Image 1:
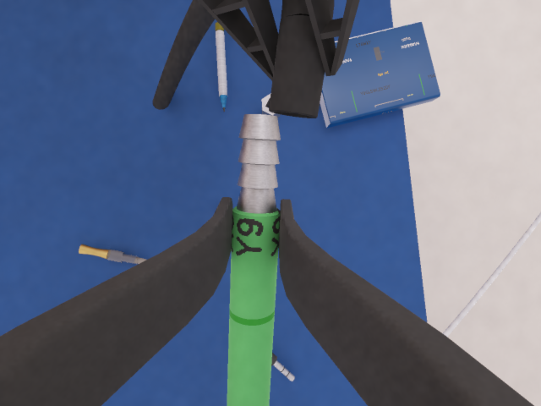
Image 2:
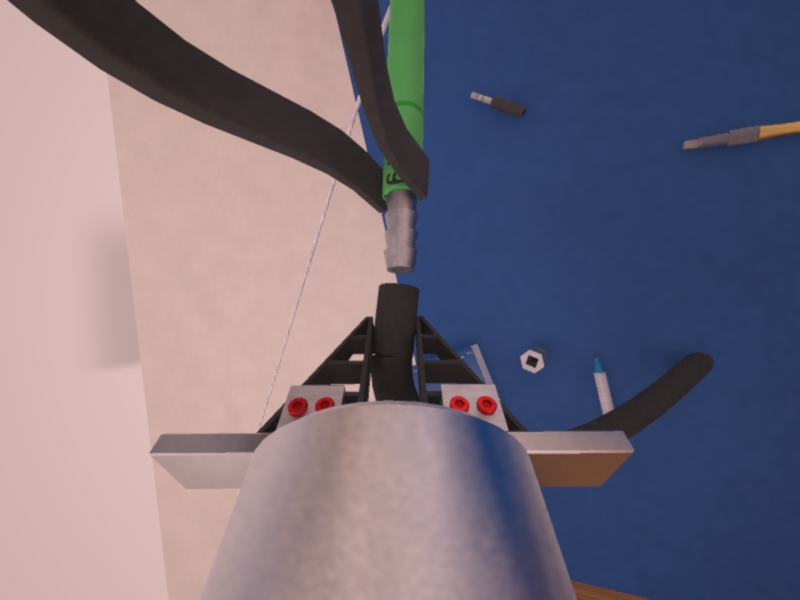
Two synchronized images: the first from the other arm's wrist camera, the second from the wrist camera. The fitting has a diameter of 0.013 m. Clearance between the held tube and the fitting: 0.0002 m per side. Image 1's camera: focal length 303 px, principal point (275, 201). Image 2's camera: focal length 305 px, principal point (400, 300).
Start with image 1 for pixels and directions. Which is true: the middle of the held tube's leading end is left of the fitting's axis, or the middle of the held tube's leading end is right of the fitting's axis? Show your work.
Leading end at (292, 114), fitting at (260, 115)
Gap along the axis ≈ 2.1 mm
Pushed straight on, it lands at (292, 121)
Its miss has a component of 31.7 px right
Scale that way ≈ 3.03 px/mm
Offset = 31.7 / 3.03 = 10.5 mm
=> Right
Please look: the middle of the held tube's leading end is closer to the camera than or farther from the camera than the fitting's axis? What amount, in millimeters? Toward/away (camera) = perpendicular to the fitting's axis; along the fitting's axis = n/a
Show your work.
Image 1: leading end at (292, 114), fitting at (260, 115)
Image 2: leading end at (399, 287), fitting at (400, 270)
Let g be the gap along the axis, d the offset away from image 1's camera, and s the offset to the right in image 1
s ≈ 10.5 mm
In image 1 it looks 1.0 mm out along the axis: 1.0 g - 0.08 d = 1.0
In image 2 it looks -0.4 mm across the axis (right is positive): 0.55 d - 0.83 s = -0.4
Solving: g = 2.2 mm, d = 15.1 mm
=> Farther, 15.1 mm
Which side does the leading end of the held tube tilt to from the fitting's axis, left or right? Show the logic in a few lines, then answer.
Leading end at (292, 114)
20 mm back along its center line: (301, 54)
If it were straight, that would be at (296, 54)
The difference has a component of 4.9 px right
At about 2.94 px/mm, that's 4.9 / 2.94 = 1.7 mm
Its rear end leans asin(1.7 / 20) = 5° that way, so its leading end points left
=> Left
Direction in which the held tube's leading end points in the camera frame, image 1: [-0.14, 0.97, 0.21]
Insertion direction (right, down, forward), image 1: [-0.06, 0.98, 0.19]
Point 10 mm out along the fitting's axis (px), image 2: (399, 296)
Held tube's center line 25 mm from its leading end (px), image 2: (393, 346)
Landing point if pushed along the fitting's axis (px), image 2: (399, 282)
